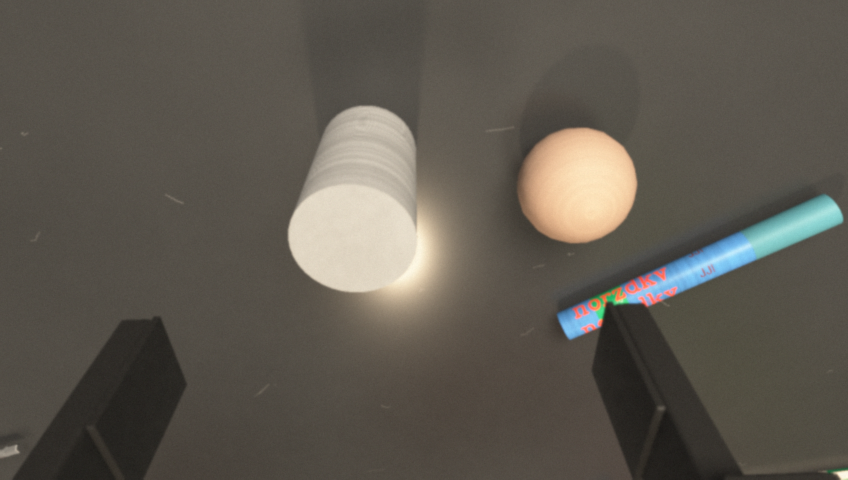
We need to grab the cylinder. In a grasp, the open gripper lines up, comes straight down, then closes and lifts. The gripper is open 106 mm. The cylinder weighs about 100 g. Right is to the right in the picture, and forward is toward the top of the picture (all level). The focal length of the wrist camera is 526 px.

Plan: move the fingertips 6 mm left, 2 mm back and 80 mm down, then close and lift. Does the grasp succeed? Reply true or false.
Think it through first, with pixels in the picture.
Open fingertips: (240, 203) and (518, 194)
Their height above the table: 49 mm
Way in: clear.
The fingers overlap it by 27 mm from their tips.
Width at the pads: 43 mm
Once gripped, the pads press on it head-on.
Weight: about 100 g
Center of mass: (362, 190), 1 mm horizontally from the middle of where it's gripped
The pads can hold that.
Answer: true
